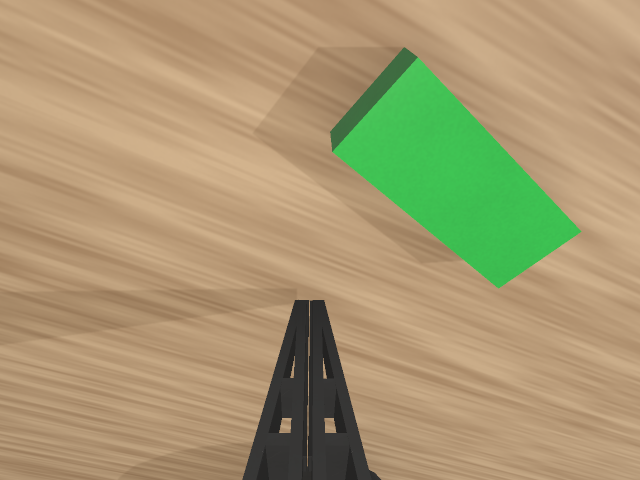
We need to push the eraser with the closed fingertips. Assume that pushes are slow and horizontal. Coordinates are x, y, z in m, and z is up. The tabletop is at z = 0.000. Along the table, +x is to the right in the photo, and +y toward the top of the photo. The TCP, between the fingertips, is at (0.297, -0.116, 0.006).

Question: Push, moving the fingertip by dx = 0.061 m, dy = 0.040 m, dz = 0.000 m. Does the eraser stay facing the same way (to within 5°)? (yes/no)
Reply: no

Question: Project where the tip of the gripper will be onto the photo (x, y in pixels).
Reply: (571, 179)

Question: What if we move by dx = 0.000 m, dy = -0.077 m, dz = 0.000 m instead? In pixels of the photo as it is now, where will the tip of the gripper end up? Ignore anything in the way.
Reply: (312, 447)

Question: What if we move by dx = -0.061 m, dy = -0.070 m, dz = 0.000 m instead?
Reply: (153, 439)

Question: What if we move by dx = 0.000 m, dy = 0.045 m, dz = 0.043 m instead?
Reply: (300, 286)

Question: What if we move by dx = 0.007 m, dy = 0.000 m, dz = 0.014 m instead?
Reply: (338, 345)
